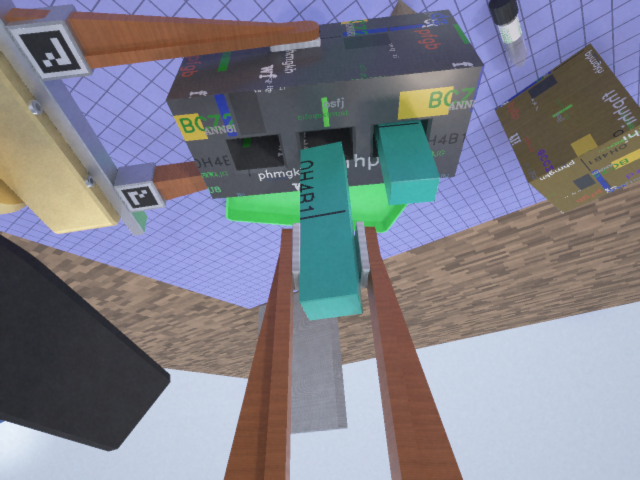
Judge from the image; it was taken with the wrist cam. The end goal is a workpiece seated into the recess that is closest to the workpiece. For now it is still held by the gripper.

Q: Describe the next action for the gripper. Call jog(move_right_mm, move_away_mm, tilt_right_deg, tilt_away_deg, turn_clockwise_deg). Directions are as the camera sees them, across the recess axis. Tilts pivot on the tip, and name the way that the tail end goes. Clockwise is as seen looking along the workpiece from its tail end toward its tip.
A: jog(1.5, -2.9, 0, 1, 7)
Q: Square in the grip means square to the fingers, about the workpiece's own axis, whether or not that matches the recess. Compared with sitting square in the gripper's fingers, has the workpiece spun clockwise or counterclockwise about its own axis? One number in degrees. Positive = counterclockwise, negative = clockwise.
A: 12
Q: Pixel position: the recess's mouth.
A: (327, 148)
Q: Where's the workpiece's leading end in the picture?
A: (323, 156)
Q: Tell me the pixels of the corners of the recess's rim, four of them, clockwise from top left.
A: (298, 134), (352, 128), (353, 161), (303, 166)
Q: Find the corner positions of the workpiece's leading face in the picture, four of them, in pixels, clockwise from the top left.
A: (300, 149), (341, 141), (346, 163), (307, 171)
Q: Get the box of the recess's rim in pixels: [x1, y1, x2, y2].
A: [298, 128, 353, 166]
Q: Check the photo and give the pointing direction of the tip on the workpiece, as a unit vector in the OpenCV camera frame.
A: [-0.03, -0.77, 0.63]
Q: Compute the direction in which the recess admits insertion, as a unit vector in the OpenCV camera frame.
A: [-0.03, -0.79, 0.61]
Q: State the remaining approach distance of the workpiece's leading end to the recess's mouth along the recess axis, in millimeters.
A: 1.1 mm
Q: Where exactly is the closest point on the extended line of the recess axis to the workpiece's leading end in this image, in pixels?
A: (327, 150)
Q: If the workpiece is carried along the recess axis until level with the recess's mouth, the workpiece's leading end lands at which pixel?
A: (323, 154)
